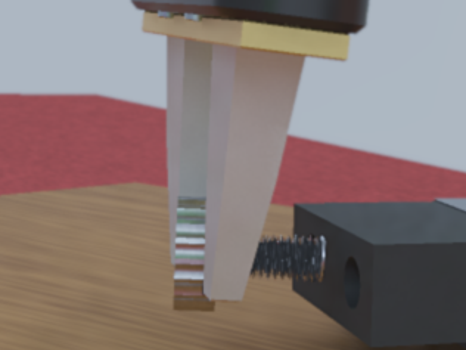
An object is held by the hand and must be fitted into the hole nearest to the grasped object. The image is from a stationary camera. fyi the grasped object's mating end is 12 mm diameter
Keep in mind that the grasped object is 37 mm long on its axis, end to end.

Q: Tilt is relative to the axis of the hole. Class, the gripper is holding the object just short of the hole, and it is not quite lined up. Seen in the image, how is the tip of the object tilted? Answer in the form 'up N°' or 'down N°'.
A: down 4°
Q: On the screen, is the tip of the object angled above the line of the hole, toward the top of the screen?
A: No
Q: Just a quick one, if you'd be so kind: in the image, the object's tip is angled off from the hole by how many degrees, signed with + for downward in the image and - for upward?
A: +4°
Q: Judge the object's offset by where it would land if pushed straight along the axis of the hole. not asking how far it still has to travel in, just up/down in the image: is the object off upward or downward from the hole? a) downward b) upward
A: b
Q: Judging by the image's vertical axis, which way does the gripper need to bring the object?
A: Down
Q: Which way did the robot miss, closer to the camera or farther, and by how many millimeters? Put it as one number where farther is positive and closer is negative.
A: +5.0 mm
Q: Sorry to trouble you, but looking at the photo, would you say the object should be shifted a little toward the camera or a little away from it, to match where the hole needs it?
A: toward
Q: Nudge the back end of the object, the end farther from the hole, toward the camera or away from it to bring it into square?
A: Toward the camera
